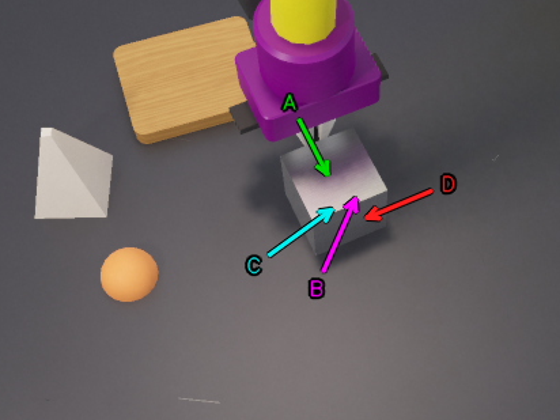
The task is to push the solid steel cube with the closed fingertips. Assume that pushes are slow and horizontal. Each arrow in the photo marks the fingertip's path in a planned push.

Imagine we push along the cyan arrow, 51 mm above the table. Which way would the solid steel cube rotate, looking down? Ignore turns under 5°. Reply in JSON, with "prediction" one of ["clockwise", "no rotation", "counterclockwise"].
{"prediction": "counterclockwise"}
